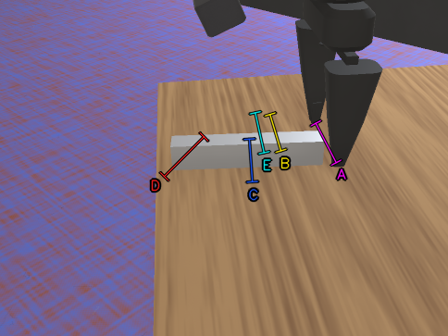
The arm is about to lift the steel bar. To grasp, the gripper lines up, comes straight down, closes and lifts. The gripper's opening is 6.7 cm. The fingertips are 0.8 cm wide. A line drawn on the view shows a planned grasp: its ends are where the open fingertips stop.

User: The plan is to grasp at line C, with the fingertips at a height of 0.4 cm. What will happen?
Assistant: It's held firmly, and lifts cleanly.
